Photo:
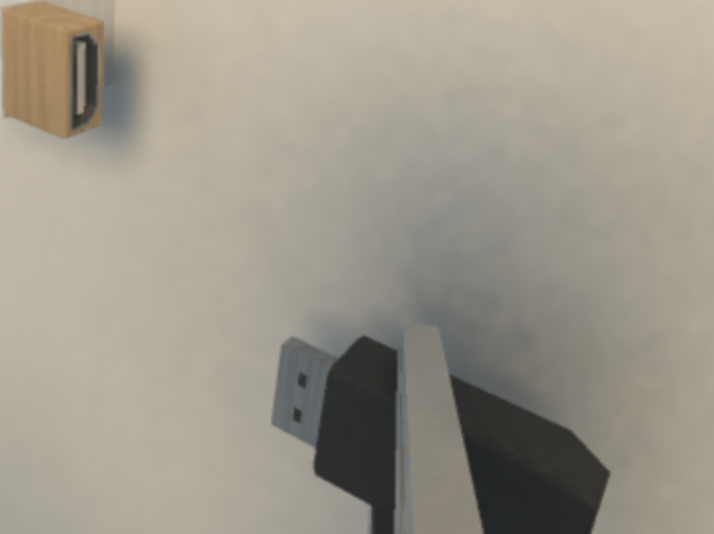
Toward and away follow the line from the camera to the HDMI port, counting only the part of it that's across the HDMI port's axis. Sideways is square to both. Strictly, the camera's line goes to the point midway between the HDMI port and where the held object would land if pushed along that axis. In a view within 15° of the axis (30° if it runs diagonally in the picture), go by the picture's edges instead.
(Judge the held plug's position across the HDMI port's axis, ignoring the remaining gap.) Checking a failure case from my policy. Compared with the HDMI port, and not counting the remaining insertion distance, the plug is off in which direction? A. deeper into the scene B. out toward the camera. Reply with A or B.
A
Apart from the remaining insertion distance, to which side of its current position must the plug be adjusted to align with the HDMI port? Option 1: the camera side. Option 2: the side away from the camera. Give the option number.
1
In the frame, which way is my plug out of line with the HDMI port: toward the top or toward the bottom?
bottom
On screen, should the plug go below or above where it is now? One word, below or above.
above
